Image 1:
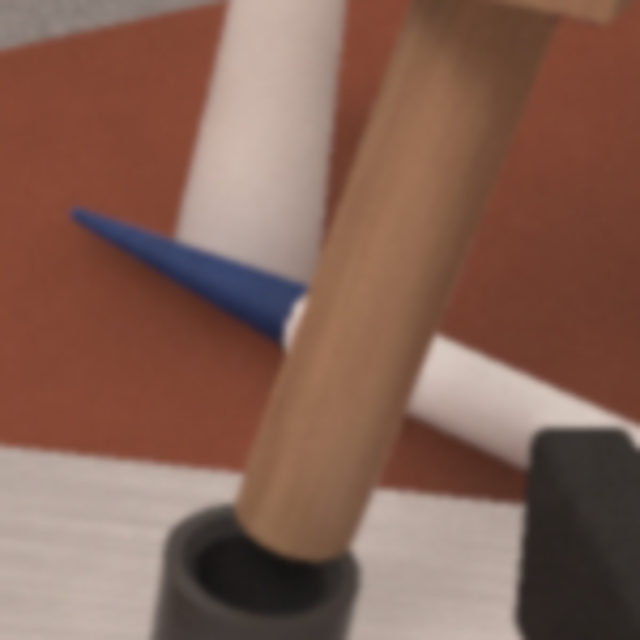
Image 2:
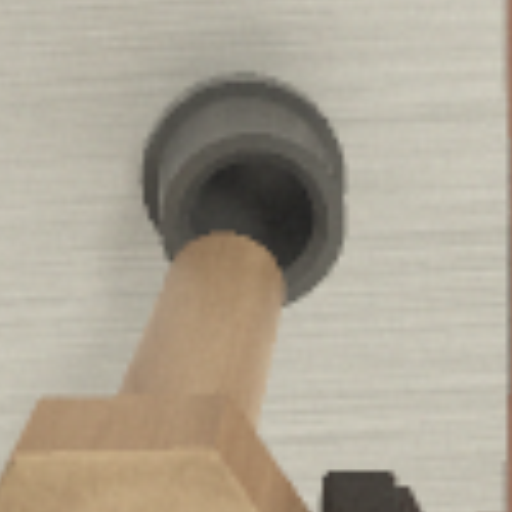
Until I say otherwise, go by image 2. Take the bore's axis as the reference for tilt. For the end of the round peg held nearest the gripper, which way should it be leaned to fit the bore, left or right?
right
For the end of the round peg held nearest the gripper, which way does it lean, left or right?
left
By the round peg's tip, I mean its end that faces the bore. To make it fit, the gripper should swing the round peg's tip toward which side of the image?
Left
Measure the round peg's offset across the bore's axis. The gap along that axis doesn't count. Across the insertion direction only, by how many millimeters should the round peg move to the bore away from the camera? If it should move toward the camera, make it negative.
-7 mm
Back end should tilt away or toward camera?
away
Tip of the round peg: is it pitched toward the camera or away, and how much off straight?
Away, 2°
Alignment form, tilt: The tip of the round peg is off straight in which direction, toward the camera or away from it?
The tip is off straight by 2° away from the camera.
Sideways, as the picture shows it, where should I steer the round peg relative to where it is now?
Further right
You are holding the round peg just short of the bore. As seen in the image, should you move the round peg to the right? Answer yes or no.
Yes
